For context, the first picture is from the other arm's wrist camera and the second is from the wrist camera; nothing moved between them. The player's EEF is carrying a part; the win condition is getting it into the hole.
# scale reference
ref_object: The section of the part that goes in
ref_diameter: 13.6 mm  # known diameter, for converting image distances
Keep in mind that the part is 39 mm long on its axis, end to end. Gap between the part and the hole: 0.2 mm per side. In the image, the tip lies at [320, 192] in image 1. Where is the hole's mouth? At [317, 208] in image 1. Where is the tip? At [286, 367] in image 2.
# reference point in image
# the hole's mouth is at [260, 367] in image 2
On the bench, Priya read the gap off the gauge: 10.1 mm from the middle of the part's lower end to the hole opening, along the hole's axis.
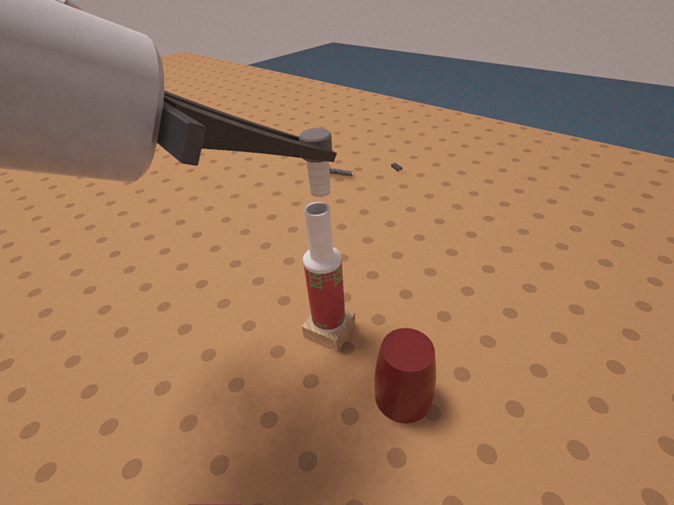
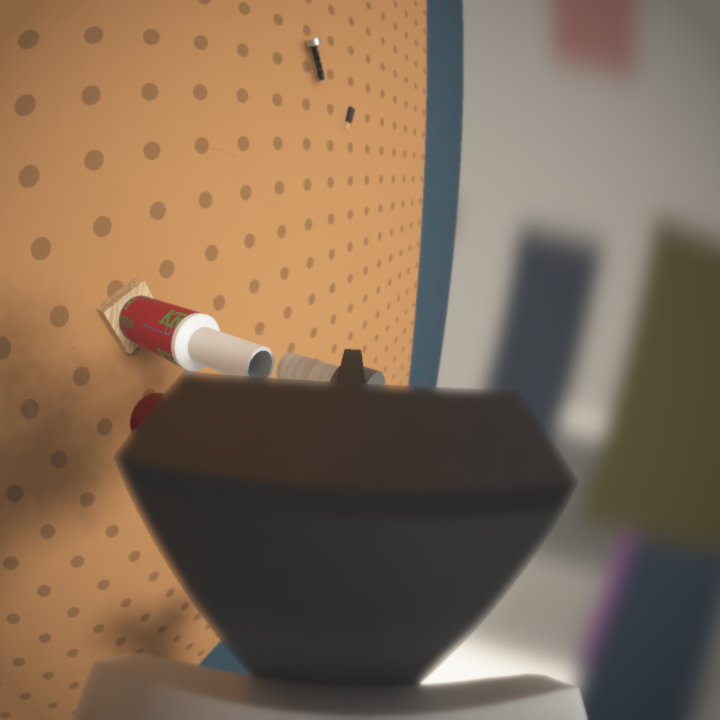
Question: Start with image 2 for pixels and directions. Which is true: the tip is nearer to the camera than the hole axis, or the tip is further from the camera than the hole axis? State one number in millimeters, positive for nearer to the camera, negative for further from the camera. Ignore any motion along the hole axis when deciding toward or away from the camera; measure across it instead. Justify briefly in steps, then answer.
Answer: Image 2: tip at [286, 367], hole at [260, 367]
Image 1: tip at [320, 192], hole at [317, 208]
Let g be the gap along the axis, d the offset away from image 2's camera, and s the offset downward in image 2
s ≈ -3.4 mm
In image 2 it looks 9.9 mm out along the axis: 0.77 g + 0.64 d + 0.01 s = 9.9
In image 1 it looks 3.4 mm across the axis (right is positive): 1.0 d - 0.02 s = 3.4
Solving: g = 10.1 mm, d = 3.3 mm
Final answer: -3.3
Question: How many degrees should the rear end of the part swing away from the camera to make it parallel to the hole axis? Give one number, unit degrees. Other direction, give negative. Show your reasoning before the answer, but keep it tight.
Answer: Tip at [286, 367]
10 mm back along its center line: [306, 374]
If it were straight, that would be at [306, 374]
The difference has a component of 0.0 px further from the camera
At about 1.38 px/mm, that's 0.0 / 1.38 = 0.0 mm
Its rear end leans asin(0.0 / 10) = 0° that way
Final answer: 0
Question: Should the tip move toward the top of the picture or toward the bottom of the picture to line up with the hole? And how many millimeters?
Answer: 3.4 mm down
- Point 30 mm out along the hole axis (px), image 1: [312, 166]
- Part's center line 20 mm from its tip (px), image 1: [317, 163]
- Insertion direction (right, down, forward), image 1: [0.06, 0.77, 0.63]
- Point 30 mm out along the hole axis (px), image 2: [321, 389]
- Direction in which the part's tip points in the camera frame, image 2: [-0.87, -0.26, 0.41]
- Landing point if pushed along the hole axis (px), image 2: [268, 361]
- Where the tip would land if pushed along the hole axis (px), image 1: [321, 205]
